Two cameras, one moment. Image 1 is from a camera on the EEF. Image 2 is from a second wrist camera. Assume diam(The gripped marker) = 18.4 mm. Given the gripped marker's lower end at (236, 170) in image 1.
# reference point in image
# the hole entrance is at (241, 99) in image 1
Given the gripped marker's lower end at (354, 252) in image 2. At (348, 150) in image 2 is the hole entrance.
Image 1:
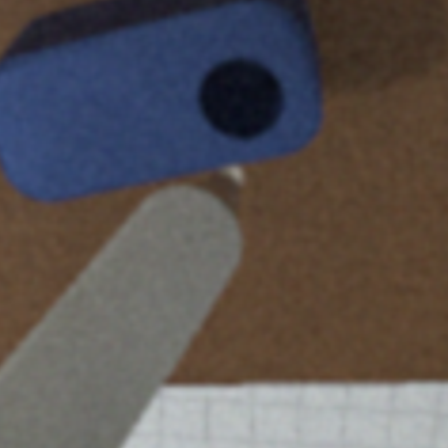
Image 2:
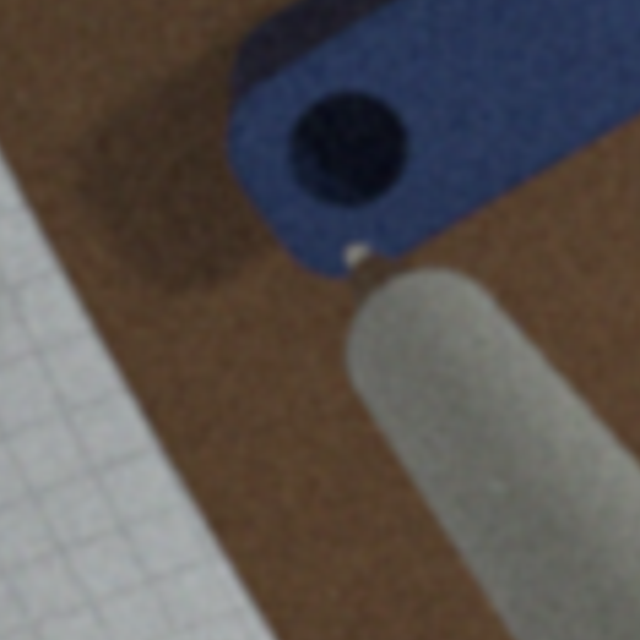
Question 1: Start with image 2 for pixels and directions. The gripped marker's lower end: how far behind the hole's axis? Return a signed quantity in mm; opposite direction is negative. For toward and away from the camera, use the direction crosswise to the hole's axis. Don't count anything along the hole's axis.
+0.1
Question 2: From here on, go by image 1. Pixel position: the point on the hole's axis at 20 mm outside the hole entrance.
(236, 131)
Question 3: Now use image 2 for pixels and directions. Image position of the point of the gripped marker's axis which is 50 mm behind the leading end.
(471, 409)
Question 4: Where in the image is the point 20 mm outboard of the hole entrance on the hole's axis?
(354, 195)
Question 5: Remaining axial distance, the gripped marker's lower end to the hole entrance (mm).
Can't tell exactly at this size: probably 27 to 54 mm. A closer look would help.
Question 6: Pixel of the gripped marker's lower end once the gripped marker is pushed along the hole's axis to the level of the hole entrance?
(341, 151)
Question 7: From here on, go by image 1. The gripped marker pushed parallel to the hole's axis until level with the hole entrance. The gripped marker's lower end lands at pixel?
(245, 100)
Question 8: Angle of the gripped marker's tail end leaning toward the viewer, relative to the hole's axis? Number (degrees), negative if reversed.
0
